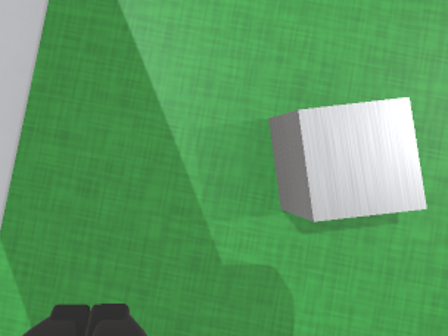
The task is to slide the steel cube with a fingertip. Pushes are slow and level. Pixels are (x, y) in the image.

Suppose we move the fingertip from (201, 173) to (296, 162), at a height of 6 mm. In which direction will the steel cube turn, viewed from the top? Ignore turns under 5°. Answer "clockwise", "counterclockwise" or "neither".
neither

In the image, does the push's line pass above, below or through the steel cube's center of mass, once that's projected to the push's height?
Through it

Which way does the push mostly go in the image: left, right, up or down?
right
